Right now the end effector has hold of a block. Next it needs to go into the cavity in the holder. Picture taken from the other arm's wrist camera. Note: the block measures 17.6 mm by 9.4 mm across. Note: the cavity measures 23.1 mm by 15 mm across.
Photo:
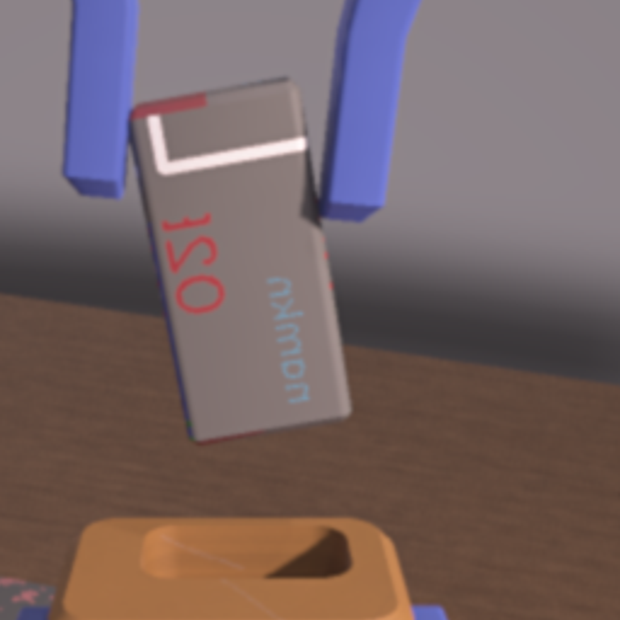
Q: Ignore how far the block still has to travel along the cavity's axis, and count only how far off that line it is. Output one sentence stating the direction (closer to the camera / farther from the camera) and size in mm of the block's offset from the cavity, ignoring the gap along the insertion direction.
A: The block is 1.8 mm farther from the camera.

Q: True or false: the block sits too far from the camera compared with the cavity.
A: True

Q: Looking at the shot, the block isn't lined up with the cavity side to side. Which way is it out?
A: Right

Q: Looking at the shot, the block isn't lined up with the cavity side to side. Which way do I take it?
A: Left

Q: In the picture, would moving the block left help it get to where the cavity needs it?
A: Yes

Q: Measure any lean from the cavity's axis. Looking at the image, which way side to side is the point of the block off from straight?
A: Right

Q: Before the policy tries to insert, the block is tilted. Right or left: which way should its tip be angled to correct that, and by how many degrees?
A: Left, 10 degrees

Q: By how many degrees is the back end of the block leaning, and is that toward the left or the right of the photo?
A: 10°, toward the left.
